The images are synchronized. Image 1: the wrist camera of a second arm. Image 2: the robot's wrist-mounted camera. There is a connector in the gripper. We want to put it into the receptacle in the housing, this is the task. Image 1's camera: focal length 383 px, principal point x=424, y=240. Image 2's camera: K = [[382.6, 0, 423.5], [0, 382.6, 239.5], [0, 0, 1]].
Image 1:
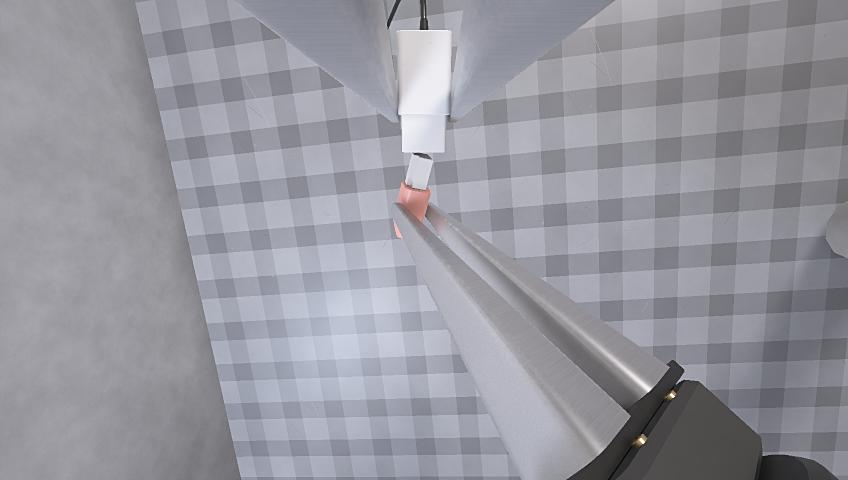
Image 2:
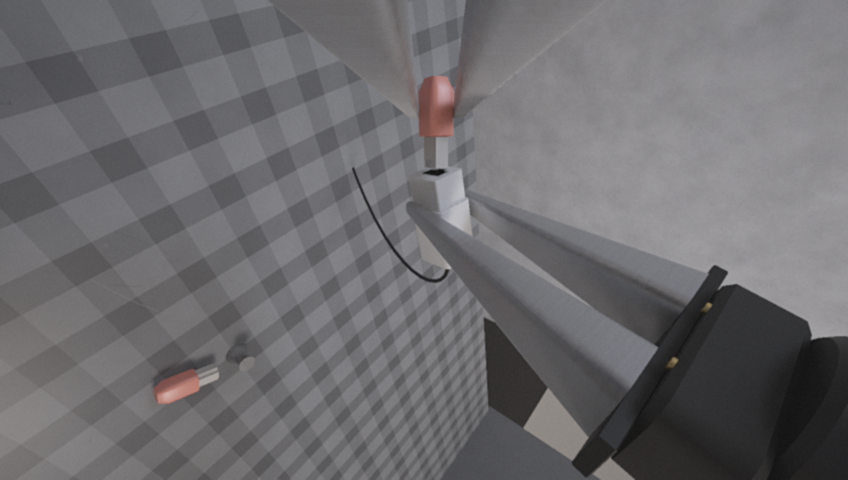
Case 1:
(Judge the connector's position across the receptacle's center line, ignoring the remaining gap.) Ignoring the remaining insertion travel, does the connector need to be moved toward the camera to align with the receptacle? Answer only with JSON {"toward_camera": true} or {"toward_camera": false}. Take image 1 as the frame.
{"toward_camera": false}

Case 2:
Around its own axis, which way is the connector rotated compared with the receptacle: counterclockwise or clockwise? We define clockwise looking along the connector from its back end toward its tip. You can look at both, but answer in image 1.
clockwise

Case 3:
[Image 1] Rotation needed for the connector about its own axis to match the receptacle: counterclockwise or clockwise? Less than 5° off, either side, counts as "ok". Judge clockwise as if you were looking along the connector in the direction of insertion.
counterclockwise

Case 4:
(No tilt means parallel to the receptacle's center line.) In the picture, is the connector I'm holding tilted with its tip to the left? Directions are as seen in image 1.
No

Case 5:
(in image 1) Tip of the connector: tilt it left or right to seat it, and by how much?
Left by 14°
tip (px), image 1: x=424, y=155
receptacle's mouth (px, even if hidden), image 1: x=424, y=149
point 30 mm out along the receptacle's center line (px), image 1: x=424, y=210
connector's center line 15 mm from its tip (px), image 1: x=416, y=185
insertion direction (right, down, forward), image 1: [0.00, -0.94, -0.34]
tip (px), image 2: x=435, y=167
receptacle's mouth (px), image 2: x=434, y=172
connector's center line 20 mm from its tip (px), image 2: x=435, y=125
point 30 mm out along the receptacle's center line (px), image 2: x=424, y=111
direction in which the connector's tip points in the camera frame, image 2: [0.01, 0.96, 0.27]
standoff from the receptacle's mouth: 3 mm
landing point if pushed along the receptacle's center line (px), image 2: x=436, y=173
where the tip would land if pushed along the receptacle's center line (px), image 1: x=424, y=149

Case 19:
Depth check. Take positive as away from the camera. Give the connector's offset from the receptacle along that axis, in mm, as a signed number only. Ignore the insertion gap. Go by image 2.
-1

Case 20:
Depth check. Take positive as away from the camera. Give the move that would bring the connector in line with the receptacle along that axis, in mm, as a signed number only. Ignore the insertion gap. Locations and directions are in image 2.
+1
